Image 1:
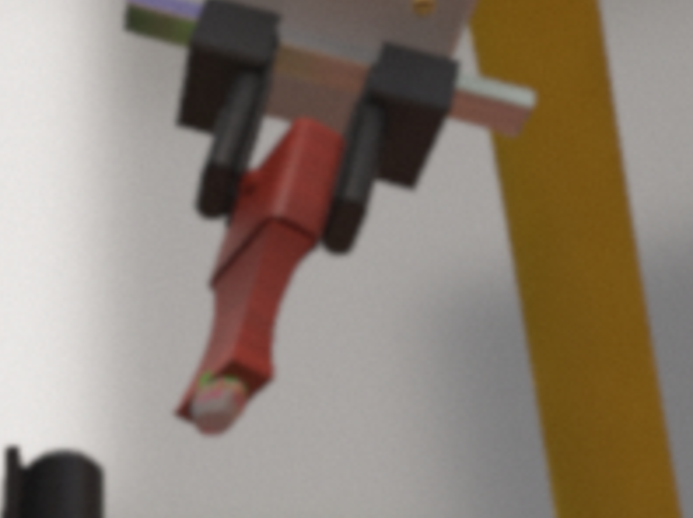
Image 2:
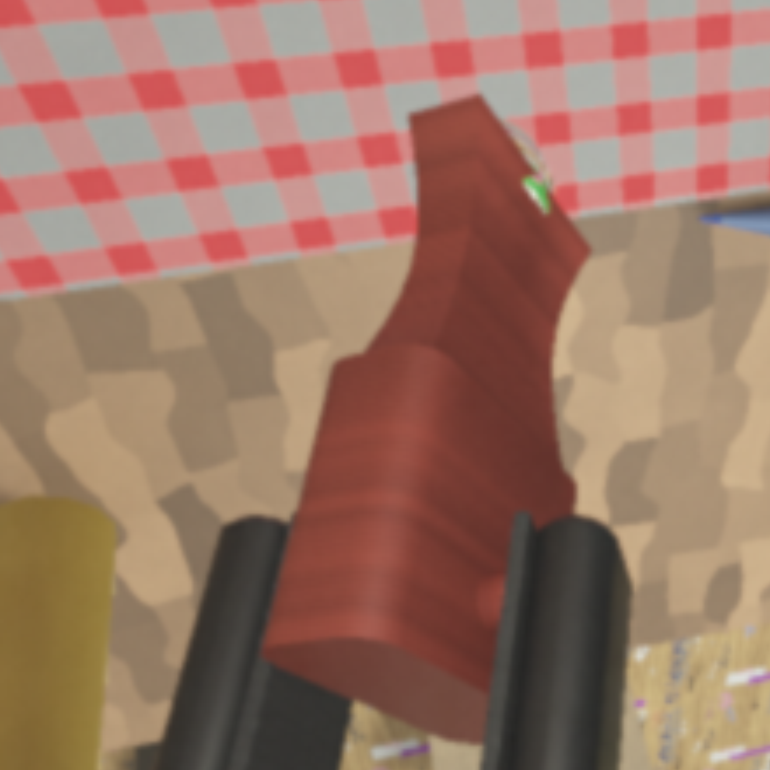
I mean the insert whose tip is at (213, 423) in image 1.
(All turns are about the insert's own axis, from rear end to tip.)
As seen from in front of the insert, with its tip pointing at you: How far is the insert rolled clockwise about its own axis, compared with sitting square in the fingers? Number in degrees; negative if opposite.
18

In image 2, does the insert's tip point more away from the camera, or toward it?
Away

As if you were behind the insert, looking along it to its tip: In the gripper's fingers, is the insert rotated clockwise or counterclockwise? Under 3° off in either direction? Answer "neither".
Counterclockwise

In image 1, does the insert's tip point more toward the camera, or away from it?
Toward
